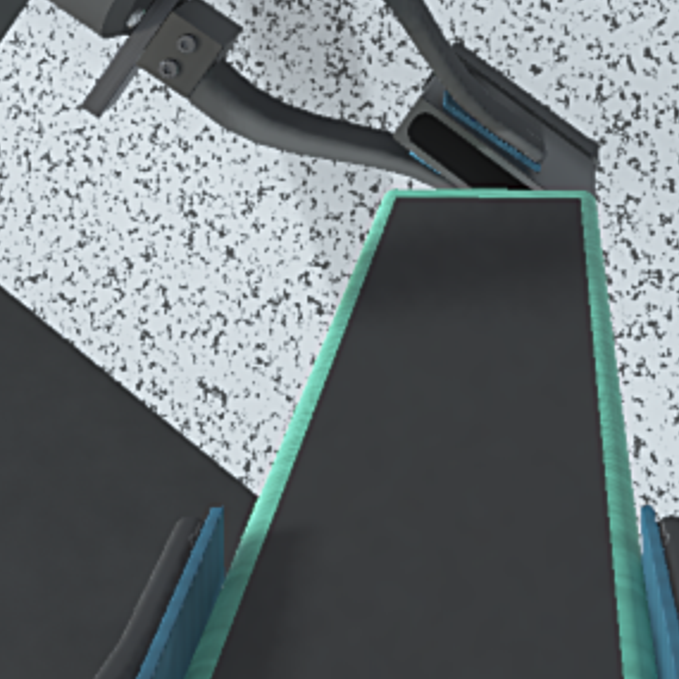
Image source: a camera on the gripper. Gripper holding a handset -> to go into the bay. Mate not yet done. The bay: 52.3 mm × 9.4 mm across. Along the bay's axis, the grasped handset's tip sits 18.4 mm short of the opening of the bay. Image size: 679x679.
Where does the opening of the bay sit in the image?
[493, 182]

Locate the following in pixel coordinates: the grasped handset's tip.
[489, 204]

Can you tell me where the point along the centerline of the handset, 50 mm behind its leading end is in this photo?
[472, 325]

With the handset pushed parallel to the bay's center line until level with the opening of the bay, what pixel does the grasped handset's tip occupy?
[497, 177]

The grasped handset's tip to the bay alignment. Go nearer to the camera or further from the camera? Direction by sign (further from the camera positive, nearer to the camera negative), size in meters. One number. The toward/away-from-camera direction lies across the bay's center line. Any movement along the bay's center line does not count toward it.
0.001

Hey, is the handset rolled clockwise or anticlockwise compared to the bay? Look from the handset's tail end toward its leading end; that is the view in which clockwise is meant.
anticlockwise

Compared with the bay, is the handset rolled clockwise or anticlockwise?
anticlockwise

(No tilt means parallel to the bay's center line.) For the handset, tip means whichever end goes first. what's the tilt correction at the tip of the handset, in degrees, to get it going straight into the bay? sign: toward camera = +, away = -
-3°

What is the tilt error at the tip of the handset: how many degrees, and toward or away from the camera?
3° toward the camera

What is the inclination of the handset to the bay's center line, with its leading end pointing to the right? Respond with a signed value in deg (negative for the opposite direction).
-4

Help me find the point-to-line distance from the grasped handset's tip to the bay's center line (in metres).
0.002 m
